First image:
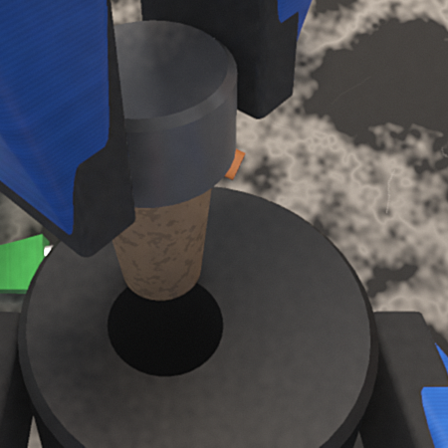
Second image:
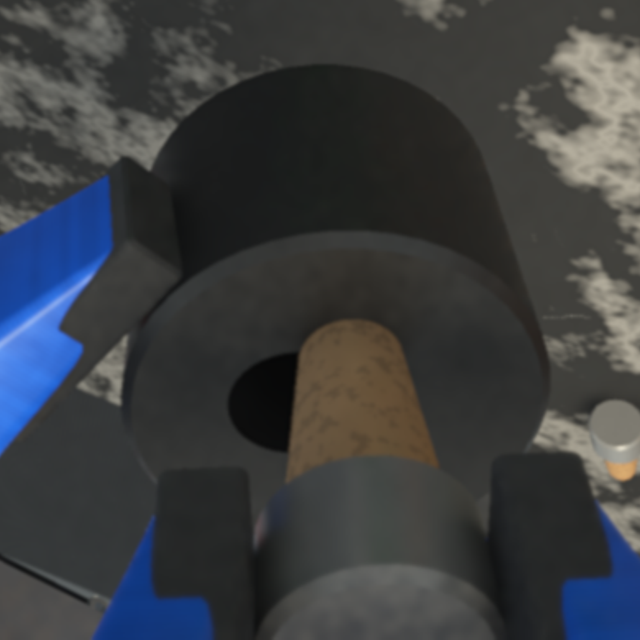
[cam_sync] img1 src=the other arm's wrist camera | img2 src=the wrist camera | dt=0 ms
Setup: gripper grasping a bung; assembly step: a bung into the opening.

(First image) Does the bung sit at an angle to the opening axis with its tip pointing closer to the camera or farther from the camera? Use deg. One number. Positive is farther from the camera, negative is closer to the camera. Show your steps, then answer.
Tip at (161, 267)
30 mm back along its center line: (147, 107)
If it were straight, that would be at (157, 109)
The difference has a component of 2.3 px farther from the camera
At about 5.37 px/mm, that's 2.3 / 5.37 = 0.4 mm
Its back end leans asin(0.4 / 30) = 1° that way, so its tip points closer to the camera
Answer: -1
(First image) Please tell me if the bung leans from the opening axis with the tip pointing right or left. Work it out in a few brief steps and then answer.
Tip at (161, 267)
30 mm back along its center line: (147, 107)
If it were straight, that would be at (157, 109)
The difference has a component of 10.1 px left
At about 8.39 px/mm, that's 10.1 / 8.39 = 1.2 mm
Its back end leans asin(1.2 / 30) = 2° that way, so its tip points right
Answer: Right
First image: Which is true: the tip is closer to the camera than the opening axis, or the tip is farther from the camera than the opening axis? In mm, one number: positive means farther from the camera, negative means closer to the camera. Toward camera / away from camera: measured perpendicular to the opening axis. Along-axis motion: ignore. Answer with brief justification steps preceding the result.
The first image: tip at (161, 267), opening at (165, 322)
The second image: tip at (351, 360), opening at (297, 404)
Let g be the gap along the axis, d the offset away from the first image's camera, and s the offset to the right in the first image
s ≈ -0.3 mm
In the first image it looks 7.7 mm out along the axis: 0.55 g + 0.84 d = 7.7
In the second image it looks -4.2 mm out along the axis: 0.72 g - 0.48 d + 0.5 s = -4.2
Solving: g = 0.3 mm, d = 8.9 mm
Answer: 8.9
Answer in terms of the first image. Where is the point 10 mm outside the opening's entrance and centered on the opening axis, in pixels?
(164, 277)
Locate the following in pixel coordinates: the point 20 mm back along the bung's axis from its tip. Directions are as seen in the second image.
(365, 505)
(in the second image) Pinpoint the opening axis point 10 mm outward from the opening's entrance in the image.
(301, 474)
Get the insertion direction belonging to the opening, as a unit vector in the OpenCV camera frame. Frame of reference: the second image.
[-0.05, -0.49, 0.87]
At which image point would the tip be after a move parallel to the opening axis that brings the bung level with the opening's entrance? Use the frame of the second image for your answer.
(350, 358)
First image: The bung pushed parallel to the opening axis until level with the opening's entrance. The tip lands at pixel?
(161, 268)
